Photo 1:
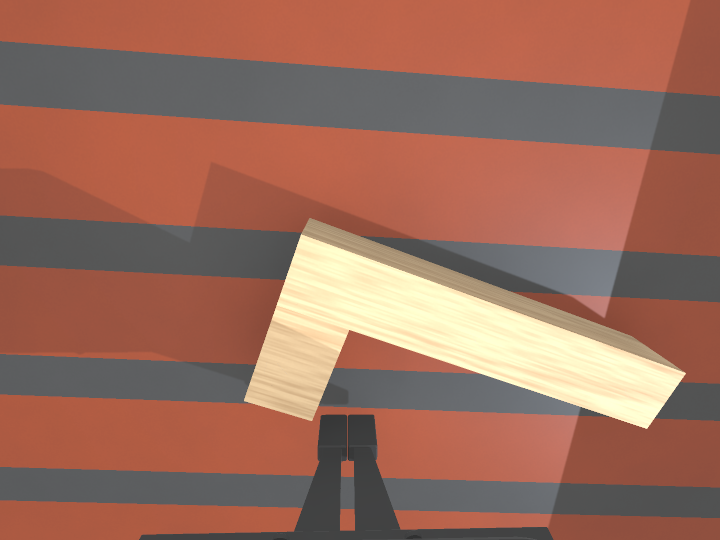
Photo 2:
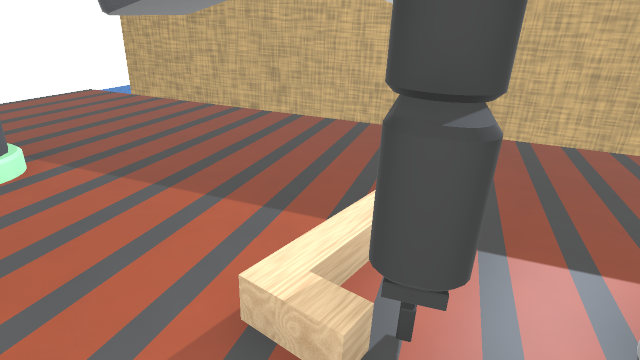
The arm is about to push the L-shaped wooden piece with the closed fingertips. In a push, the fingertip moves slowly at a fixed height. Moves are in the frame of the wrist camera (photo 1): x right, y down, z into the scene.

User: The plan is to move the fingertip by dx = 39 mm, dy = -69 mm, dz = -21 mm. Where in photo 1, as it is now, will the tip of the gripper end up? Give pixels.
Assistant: (452, 253)

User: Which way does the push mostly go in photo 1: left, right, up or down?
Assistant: up

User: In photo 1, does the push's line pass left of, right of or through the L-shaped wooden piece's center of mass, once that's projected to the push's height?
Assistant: Left of it

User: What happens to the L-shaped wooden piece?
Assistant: It slides, and turns clockwise by about 20° (seen from above).
